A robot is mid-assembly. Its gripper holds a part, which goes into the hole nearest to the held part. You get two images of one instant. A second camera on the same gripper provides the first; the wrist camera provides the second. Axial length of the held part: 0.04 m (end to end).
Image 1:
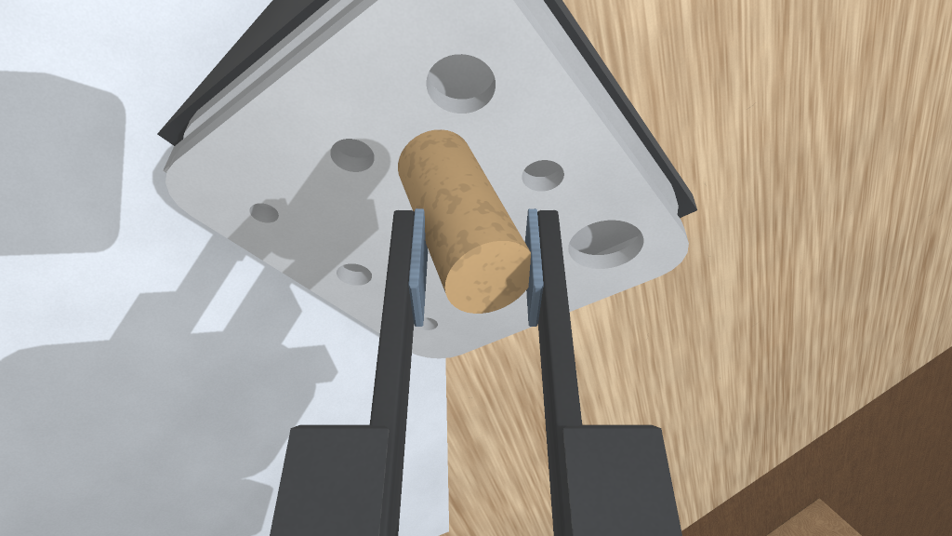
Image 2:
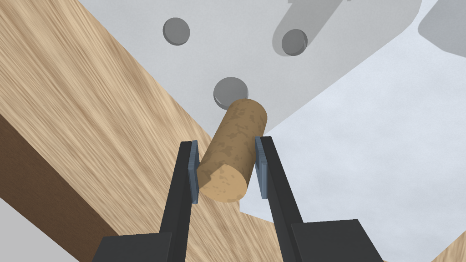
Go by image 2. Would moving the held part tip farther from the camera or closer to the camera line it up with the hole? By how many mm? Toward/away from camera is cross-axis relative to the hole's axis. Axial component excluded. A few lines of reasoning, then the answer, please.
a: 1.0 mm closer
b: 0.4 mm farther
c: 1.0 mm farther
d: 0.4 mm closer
Image 2: tip at (247, 116), hole at (231, 94)
Image 1: tip at (435, 163), hole at (461, 85)
Let g be the gap along the axis, d the offset away from image 2's camera, and s the offset to the right in image 2
s ≈ 5.3 mm
In image 2 it looks 10.1 mm out along the axis: 0.31 g + 0.95 d - 0.05 s = 10.1
In image 1 it looks 17.2 mm out along the axis: 0.57 g - 0.81 d + 0.14 s = 17.2
Solving: g = 30.3 mm, d = 1.0 mm
Answer: a
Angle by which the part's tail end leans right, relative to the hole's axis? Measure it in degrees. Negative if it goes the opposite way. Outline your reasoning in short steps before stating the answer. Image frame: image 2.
Tip at (247, 116)
30 mm back along its center line: (228, 162)
If it were straight, that would be at (255, 150)
The difference has a component of 28.5 px left
At about 3.01 px/mm, that's 28.5 / 3.01 = 9.5 mm
Its tail end leans asin(9.5 / 30) = 18° that way, so its tip points right
Answer: -18
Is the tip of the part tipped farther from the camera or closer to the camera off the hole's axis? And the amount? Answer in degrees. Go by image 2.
closer, 7°
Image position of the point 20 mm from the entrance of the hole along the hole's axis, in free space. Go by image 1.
(459, 135)
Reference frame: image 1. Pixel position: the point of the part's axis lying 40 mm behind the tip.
(490, 278)
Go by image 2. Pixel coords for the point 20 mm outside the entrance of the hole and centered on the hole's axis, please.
(232, 108)
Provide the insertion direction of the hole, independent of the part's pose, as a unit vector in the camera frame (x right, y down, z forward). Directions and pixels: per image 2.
[-0.05, -0.42, 0.91]
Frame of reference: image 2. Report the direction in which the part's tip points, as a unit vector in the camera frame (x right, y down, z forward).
[0.24, -0.56, 0.79]
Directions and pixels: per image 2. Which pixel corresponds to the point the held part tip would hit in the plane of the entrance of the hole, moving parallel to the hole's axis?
(241, 94)
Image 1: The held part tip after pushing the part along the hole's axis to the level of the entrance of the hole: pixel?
(439, 83)
